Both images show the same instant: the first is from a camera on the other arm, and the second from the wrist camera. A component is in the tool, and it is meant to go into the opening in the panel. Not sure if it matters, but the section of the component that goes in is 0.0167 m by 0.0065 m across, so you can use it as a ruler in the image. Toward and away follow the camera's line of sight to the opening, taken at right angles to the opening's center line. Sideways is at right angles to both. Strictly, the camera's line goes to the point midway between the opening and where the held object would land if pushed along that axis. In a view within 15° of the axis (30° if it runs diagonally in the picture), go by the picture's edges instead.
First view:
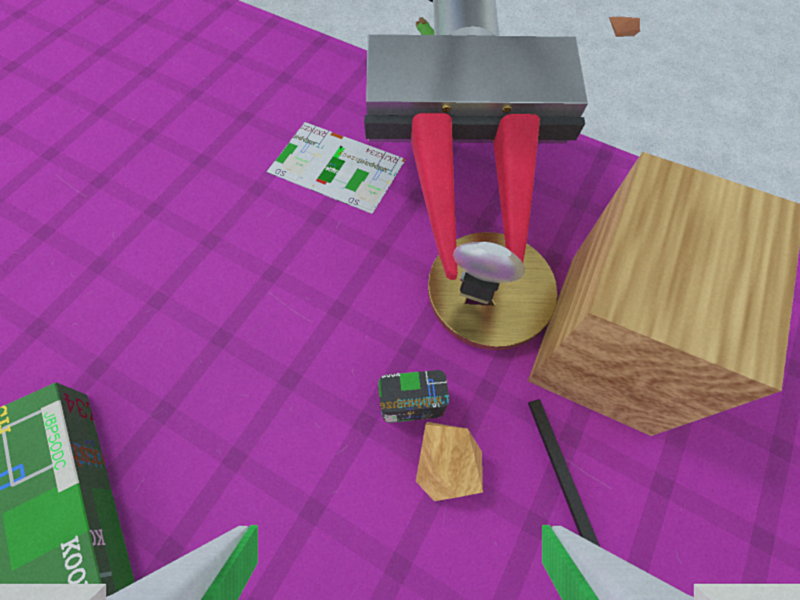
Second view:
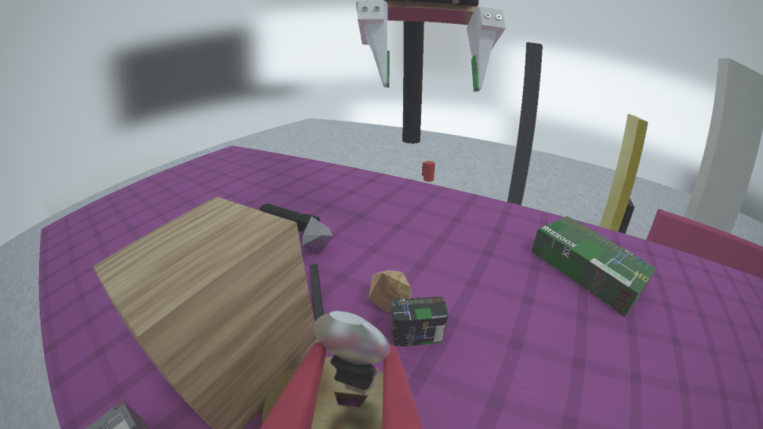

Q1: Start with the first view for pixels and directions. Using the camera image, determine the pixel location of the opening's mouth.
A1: (479, 298)
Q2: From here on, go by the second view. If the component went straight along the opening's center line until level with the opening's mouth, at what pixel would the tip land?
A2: (358, 396)
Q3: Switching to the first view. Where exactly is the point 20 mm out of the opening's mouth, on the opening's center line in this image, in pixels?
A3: (485, 283)
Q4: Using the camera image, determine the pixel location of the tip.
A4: (474, 295)
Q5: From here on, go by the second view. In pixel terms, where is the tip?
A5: (357, 387)
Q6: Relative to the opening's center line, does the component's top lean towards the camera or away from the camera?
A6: away
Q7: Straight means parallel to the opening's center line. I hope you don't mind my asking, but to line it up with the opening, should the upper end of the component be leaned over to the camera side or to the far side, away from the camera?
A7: Camera side
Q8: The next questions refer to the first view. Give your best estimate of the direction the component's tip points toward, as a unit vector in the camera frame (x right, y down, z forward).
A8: [-0.03, 0.39, 0.92]
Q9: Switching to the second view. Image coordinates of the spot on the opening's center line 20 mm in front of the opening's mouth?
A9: (346, 382)
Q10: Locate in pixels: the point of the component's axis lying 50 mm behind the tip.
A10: (348, 324)
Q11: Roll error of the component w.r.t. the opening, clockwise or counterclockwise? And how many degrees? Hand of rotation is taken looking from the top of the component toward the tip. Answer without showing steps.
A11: clockwise, 16°
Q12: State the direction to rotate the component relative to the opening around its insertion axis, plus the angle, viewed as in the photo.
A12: counterclockwise, 16°
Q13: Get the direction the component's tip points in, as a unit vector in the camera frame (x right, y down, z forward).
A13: [0.03, 0.90, 0.43]
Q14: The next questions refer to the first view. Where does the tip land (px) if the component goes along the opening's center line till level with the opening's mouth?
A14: (472, 302)
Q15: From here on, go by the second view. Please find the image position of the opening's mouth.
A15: (349, 399)
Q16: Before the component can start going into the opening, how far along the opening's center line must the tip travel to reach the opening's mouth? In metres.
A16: 0.0104 m
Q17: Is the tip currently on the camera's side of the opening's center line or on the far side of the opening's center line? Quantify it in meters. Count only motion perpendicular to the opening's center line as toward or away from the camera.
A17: far side, 0.0018 m
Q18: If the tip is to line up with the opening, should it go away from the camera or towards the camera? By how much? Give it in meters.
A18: towards, 0.0018 m
